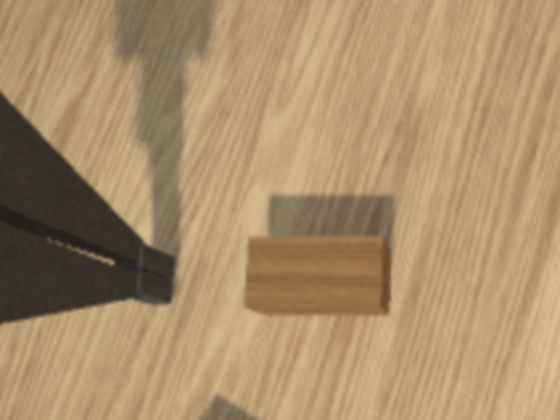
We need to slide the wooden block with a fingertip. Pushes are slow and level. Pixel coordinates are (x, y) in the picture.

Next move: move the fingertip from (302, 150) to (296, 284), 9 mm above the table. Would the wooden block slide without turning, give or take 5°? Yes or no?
No

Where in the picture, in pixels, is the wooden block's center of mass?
(321, 277)
